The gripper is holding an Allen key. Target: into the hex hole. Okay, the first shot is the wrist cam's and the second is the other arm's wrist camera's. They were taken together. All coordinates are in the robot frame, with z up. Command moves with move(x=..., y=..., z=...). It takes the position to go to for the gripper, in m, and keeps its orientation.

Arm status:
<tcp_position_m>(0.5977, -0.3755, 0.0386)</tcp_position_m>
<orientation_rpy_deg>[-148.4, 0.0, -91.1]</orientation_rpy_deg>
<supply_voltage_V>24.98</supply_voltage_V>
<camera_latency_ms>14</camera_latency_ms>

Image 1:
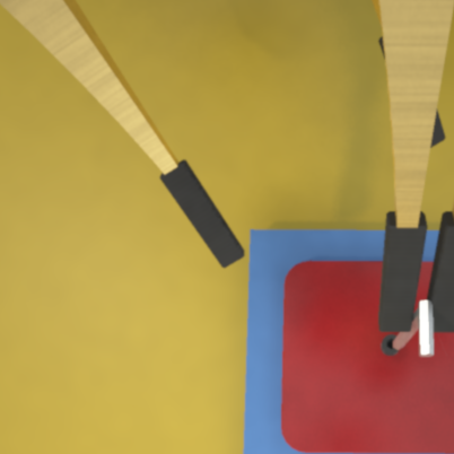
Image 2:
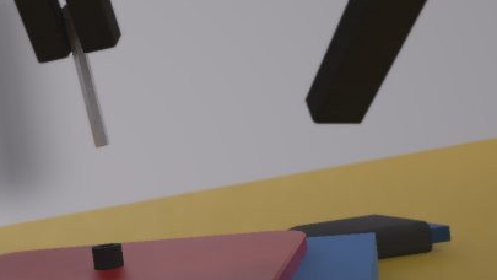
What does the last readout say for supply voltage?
24.98 V

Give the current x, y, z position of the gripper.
(0.5977, -0.3755, 0.0386)
